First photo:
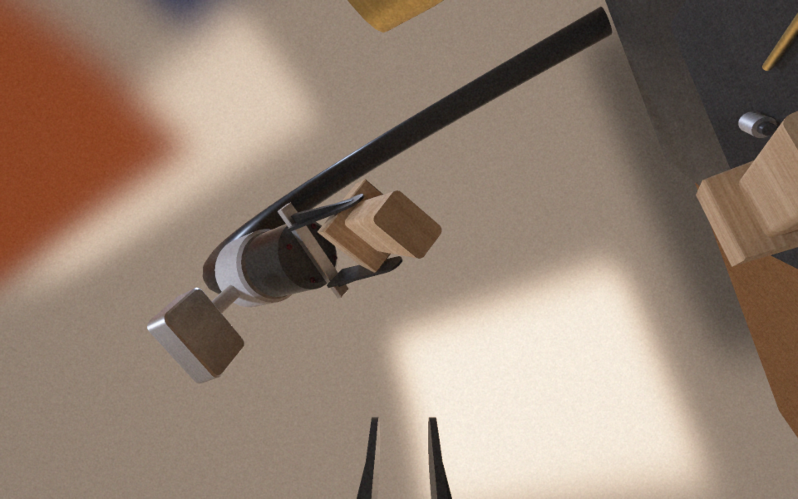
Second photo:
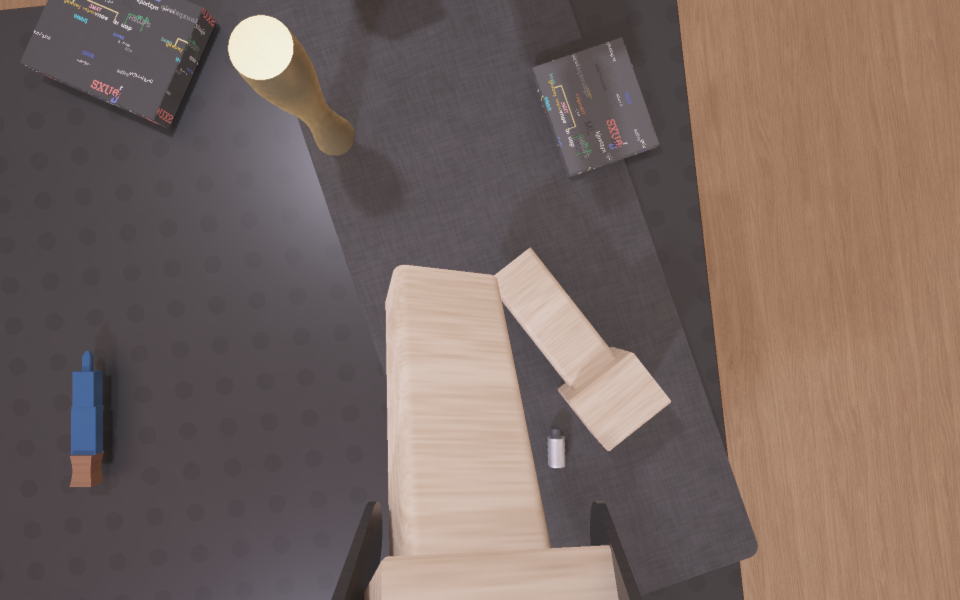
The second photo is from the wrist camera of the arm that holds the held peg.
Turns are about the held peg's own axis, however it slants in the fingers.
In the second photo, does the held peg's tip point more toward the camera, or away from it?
away
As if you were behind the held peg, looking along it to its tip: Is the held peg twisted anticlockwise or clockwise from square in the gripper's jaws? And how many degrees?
clockwise, 18°
